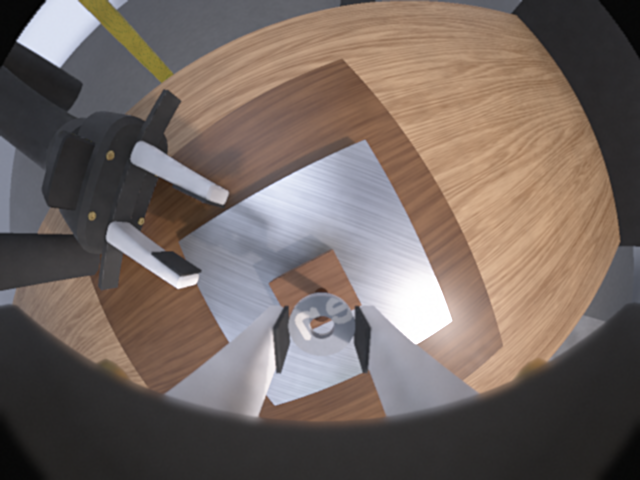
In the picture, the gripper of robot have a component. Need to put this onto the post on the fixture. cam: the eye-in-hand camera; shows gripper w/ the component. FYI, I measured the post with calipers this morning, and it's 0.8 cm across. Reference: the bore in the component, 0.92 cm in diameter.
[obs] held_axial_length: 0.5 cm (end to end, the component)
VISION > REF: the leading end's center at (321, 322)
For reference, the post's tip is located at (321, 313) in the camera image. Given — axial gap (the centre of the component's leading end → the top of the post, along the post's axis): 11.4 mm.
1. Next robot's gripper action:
It's lined up and straight, so guide it straight on.
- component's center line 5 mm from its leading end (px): (321, 327)
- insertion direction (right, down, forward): [0.00, 0.00, 1.00]
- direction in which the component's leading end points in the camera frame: [-0.01, 0.01, 1.00]
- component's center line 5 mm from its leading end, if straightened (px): (321, 327)
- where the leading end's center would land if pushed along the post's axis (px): (321, 313)
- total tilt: 0 degrees
